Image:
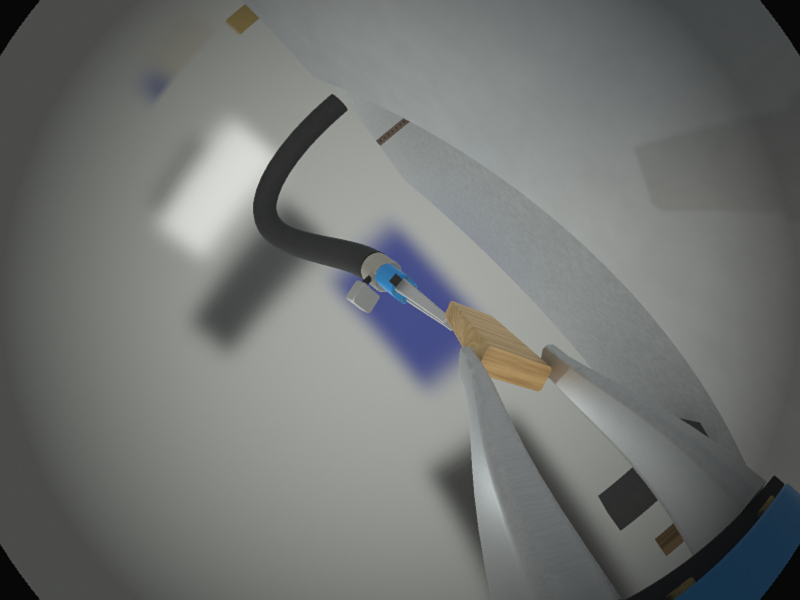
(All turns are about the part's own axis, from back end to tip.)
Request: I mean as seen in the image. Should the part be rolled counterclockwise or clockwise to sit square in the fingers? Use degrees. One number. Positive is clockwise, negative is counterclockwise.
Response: -19
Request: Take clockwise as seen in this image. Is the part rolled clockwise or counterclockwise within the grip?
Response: clockwise
